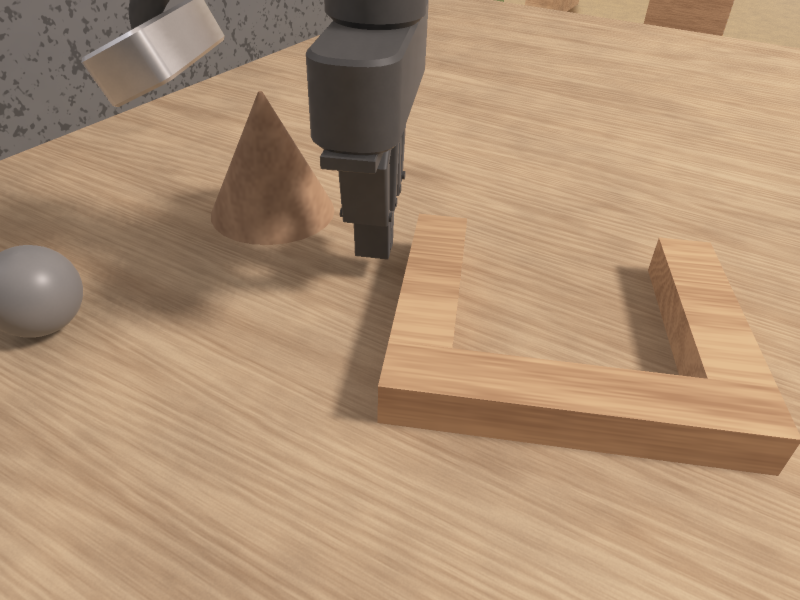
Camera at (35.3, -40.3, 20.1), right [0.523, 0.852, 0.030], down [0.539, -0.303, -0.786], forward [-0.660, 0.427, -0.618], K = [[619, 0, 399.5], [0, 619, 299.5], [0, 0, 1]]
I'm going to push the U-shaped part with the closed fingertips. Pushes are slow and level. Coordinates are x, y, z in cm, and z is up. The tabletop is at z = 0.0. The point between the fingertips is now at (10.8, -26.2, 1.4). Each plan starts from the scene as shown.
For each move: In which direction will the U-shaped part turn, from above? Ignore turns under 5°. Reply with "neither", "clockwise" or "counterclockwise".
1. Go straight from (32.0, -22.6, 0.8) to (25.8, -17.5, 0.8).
counterclockwise
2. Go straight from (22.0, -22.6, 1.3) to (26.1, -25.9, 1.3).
neither
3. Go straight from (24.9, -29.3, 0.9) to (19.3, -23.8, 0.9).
clockwise
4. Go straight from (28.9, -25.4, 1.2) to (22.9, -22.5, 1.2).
neither
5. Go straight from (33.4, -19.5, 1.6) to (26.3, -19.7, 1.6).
counterclockwise
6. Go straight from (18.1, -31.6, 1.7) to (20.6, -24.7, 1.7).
neither
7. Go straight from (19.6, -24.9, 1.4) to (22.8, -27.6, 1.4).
counterclockwise
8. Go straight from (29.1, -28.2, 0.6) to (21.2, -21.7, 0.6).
neither
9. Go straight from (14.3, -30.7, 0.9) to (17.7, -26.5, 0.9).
neither
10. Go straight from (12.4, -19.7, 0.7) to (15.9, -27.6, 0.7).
counterclockwise
